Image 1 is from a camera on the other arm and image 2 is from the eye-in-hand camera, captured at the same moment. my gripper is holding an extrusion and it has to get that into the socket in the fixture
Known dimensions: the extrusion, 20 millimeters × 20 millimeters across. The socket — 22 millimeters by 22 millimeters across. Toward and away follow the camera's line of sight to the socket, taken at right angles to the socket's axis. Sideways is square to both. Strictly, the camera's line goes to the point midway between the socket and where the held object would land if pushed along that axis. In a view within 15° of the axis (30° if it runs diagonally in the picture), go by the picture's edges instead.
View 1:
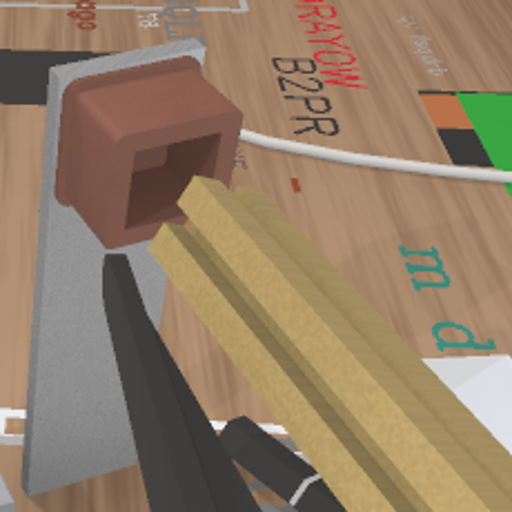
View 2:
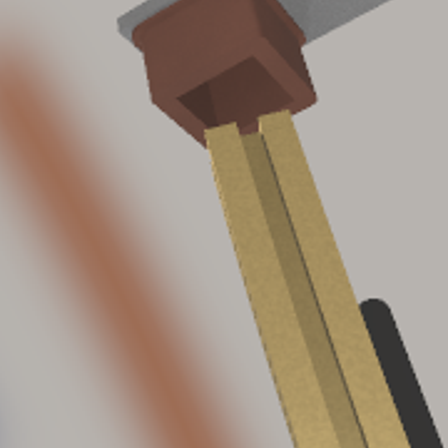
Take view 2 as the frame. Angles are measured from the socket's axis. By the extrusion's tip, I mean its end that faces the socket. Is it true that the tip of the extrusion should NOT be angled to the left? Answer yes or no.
yes
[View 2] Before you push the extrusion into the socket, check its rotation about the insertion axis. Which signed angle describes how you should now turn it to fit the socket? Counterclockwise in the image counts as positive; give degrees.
+25.3°
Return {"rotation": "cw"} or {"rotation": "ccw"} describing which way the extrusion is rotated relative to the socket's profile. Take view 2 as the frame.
{"rotation": "cw"}
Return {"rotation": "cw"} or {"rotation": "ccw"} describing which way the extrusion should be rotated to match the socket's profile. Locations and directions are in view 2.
{"rotation": "ccw"}
